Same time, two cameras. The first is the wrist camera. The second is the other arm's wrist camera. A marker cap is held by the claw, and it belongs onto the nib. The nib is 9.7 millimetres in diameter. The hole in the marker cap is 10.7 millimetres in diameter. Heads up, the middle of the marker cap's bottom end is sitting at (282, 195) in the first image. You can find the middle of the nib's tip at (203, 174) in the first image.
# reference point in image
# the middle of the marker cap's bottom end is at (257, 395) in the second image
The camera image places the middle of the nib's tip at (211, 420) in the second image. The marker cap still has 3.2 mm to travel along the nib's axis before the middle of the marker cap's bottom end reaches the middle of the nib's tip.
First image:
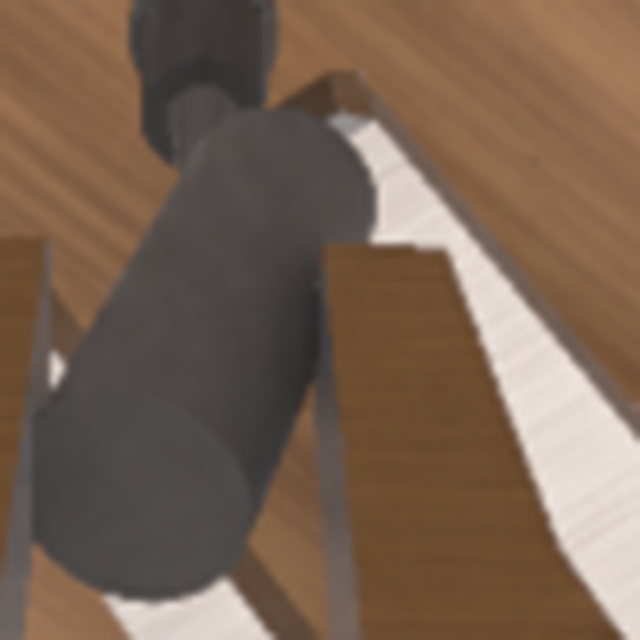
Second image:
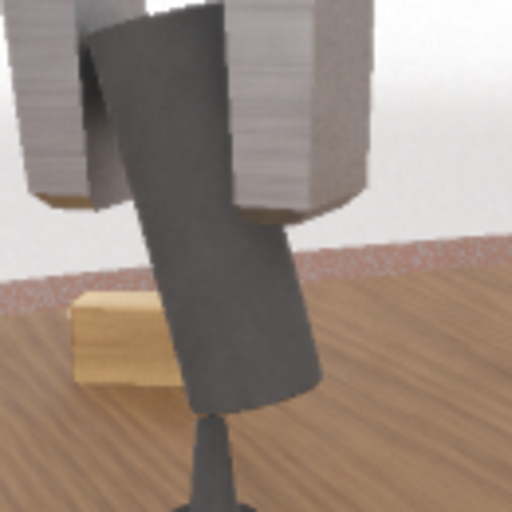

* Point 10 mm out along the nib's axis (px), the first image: (203, 241)
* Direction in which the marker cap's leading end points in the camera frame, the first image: [0.25, -0.36, 0.90]
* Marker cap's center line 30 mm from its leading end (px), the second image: (171, 76)
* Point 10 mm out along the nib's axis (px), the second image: (207, 317)
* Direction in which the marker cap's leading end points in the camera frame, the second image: [0.27, 0.93, 0.25]
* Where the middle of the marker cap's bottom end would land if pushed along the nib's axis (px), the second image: (258, 428)
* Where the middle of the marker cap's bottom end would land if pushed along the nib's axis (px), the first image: (280, 175)
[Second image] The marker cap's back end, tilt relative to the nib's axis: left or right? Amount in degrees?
Left, 13°
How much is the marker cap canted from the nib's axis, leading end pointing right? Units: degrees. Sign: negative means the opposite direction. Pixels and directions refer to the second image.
13
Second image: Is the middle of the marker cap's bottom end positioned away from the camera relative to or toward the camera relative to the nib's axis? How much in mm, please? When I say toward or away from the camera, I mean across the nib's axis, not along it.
Toward, 2.6 mm
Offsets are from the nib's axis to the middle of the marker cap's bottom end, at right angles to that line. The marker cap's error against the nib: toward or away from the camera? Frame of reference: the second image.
Toward
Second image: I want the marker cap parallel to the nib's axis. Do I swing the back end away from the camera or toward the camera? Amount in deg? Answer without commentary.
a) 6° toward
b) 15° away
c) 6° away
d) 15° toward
a
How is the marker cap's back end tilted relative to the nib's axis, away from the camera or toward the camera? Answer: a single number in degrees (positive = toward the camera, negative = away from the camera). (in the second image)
-6
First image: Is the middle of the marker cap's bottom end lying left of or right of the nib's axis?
Right
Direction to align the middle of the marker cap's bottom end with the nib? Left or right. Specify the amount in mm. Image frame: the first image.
Left, 5.0 mm
